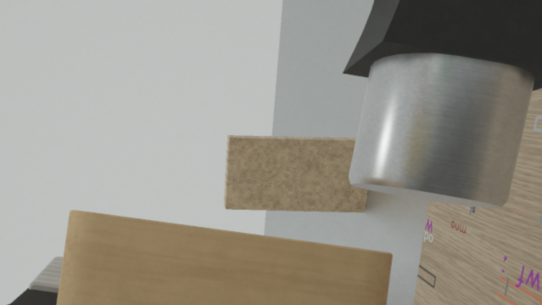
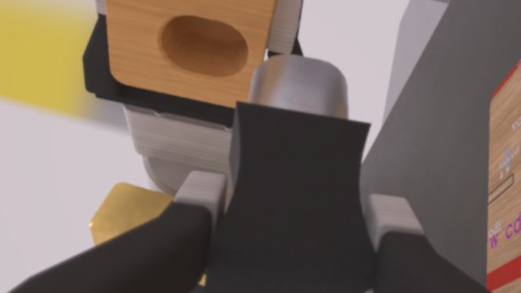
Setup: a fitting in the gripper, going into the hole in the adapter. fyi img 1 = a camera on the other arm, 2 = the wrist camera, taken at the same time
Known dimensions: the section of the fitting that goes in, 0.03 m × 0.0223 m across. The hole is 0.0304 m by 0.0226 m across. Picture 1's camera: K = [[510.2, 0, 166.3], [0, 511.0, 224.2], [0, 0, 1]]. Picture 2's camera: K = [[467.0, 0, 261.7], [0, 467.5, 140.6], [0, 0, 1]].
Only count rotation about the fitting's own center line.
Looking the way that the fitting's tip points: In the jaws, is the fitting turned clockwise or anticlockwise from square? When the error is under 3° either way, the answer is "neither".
Clockwise
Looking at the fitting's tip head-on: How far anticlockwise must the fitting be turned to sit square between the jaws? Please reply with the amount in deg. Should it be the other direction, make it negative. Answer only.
-5
